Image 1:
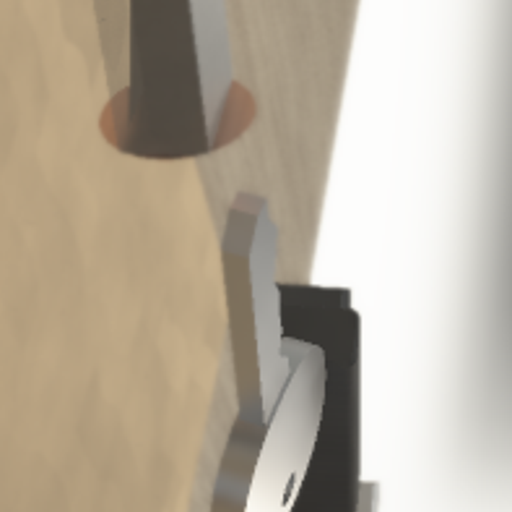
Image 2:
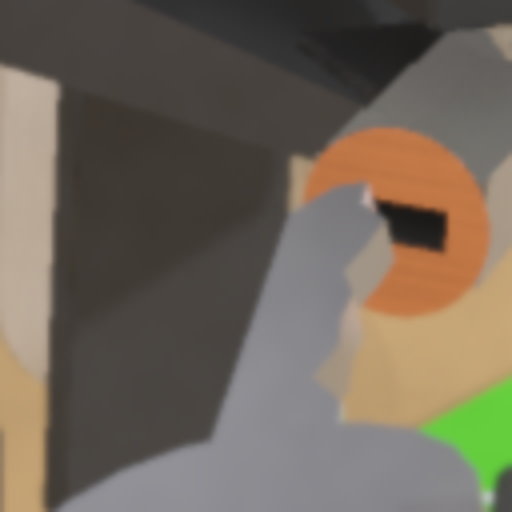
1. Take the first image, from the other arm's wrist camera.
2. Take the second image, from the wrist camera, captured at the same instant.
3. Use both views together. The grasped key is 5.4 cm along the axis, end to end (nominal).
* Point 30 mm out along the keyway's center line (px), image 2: (218, 411)

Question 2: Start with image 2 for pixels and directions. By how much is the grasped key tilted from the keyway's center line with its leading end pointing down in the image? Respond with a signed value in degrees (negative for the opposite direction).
-5

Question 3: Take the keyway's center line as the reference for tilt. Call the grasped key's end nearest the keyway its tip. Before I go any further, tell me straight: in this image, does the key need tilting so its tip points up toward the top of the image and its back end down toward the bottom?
No
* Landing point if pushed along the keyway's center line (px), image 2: (406, 152)

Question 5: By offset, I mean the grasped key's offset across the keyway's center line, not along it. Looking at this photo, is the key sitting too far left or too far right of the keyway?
It's sitting too far right.

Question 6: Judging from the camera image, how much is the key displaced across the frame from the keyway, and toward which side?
0.8 mm toward the right
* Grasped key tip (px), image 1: (248, 202)
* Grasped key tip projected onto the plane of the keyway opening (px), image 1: (237, 111)
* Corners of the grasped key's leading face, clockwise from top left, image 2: (335, 186), (368, 180), (377, 220), (344, 226)
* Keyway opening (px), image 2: (394, 223)
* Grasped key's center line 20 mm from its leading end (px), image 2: (310, 359)
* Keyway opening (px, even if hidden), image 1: (178, 113)
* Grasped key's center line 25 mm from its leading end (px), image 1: (262, 362)

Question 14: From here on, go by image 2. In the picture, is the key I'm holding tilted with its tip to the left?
Yes

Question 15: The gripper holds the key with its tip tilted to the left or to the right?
The tip is tilted to the left.
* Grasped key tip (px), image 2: (356, 203)
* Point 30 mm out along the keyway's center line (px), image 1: (214, 375)

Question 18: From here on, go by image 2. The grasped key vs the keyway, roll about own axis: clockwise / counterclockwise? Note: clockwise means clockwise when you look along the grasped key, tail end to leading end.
Counterclockwise

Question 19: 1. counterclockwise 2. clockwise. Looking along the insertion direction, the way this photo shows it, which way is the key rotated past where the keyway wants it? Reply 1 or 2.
1

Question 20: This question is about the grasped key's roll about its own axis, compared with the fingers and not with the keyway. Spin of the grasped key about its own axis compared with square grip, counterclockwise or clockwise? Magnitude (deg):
15 degrees counterclockwise

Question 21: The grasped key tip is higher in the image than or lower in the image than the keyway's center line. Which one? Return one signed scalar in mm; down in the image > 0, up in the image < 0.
-4.9

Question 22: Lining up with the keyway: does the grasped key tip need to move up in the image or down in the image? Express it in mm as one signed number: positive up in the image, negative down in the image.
-4.9
